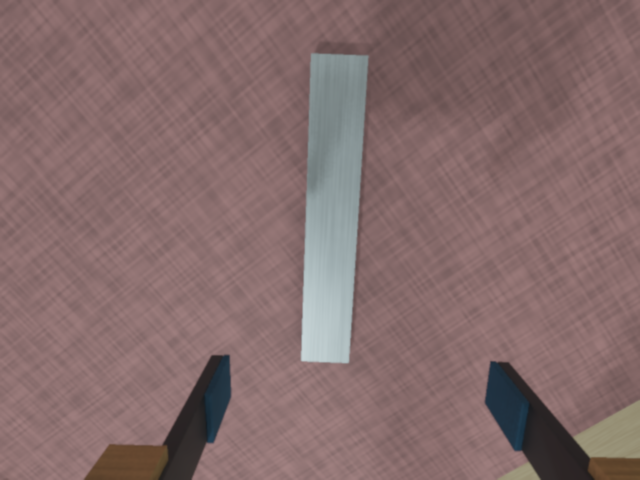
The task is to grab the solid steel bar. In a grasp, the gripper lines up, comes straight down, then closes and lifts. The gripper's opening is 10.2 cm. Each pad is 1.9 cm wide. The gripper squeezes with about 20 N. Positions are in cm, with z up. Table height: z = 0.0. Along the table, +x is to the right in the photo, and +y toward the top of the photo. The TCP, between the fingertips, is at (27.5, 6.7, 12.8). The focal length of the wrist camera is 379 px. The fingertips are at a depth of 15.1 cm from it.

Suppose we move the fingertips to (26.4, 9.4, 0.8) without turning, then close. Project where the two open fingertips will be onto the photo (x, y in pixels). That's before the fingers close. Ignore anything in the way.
(256, 239) and (403, 242)

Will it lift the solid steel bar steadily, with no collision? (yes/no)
yes
